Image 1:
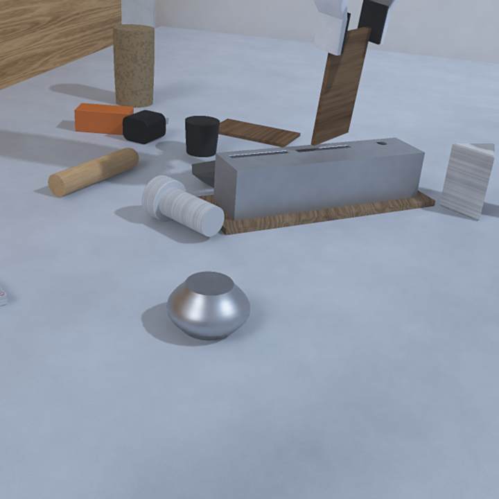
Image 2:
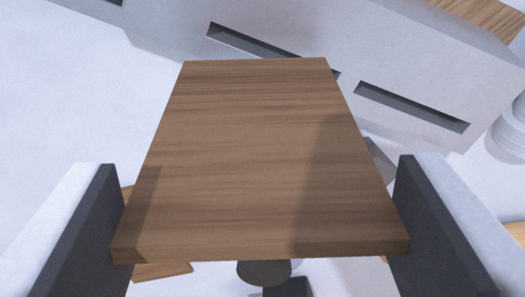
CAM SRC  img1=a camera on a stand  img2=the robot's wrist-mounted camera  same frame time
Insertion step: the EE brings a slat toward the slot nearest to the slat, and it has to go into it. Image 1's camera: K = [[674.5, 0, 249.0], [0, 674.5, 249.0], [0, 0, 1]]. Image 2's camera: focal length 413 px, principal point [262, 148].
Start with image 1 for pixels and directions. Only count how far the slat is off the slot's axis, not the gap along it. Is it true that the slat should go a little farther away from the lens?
No
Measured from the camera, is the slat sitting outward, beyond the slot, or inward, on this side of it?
Outward
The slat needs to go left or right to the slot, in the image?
Left
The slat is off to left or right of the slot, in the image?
Right
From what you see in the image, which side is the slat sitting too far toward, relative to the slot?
The right
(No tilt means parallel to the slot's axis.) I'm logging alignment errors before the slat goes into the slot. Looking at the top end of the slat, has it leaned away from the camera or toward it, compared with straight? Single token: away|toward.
toward
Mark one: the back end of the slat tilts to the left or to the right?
right
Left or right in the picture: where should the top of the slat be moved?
Left
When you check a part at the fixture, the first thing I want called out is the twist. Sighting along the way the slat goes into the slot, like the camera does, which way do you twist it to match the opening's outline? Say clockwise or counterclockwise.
clockwise
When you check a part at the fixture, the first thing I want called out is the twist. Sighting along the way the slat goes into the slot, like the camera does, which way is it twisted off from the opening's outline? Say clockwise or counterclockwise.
counterclockwise
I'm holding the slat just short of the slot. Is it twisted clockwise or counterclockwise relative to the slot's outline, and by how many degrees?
Counterclockwise, 23 degrees.
